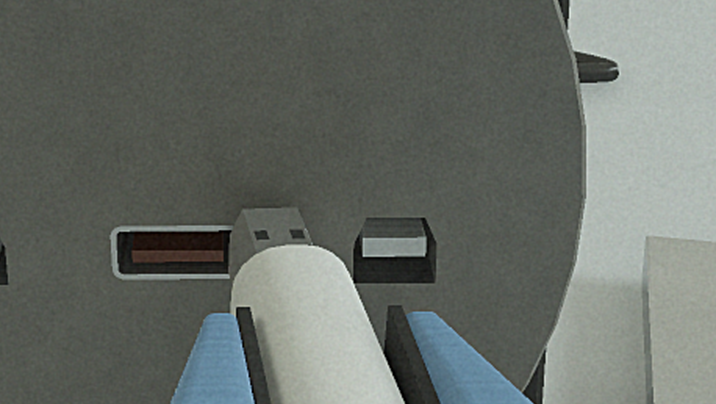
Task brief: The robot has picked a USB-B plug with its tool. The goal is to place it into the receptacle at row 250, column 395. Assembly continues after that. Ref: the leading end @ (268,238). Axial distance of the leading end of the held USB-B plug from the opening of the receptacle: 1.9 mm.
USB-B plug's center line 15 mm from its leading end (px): (295,318)
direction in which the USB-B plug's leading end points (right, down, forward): [-0.04, -0.38, 0.92]
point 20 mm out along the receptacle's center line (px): (419,360)
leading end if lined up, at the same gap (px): (397,260)
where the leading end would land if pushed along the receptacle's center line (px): (267,229)

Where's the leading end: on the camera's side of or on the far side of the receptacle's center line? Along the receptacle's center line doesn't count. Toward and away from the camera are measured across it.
camera's side

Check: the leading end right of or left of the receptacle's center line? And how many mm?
12.6 mm left

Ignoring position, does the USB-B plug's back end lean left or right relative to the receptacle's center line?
right

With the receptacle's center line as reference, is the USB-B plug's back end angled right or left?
right

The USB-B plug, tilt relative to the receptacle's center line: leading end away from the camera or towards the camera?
towards

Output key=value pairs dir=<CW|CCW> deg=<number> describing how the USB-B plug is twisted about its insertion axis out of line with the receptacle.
dir=CW deg=3.0

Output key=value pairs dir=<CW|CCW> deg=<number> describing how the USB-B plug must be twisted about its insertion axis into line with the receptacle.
dir=CCW deg=3.0
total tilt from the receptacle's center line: 8.0°
